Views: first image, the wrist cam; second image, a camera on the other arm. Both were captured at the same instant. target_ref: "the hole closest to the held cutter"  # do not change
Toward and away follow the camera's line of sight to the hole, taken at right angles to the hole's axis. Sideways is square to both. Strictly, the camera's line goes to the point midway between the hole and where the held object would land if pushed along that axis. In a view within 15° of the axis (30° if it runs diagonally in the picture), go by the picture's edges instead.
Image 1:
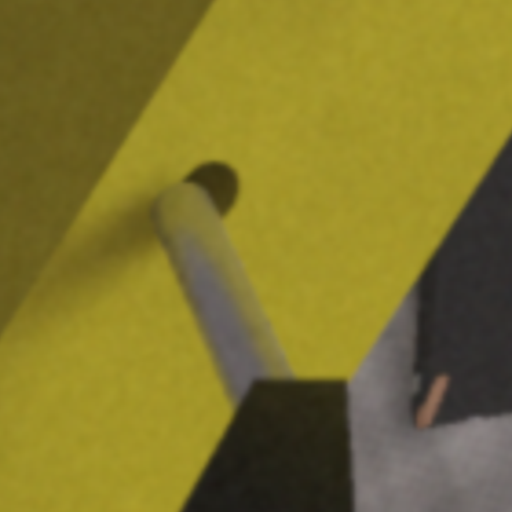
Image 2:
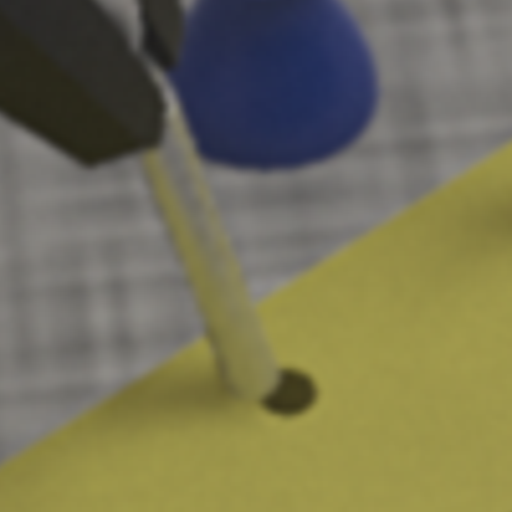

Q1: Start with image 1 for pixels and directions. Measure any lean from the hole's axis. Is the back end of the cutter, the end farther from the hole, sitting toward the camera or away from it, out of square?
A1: Toward the camera
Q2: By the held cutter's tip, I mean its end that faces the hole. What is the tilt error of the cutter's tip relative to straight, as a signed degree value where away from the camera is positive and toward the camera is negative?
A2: +9.1°
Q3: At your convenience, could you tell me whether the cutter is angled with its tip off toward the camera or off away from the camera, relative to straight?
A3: Away
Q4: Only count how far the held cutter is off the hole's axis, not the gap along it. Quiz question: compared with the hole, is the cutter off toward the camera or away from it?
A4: Toward it
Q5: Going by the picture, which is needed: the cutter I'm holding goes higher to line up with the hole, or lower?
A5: higher
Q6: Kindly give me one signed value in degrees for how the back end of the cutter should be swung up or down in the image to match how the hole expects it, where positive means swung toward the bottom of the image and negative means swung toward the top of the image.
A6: -12.4°
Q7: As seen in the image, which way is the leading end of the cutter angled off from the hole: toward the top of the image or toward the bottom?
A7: top
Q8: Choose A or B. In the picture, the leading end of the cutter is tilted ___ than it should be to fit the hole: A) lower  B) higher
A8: B
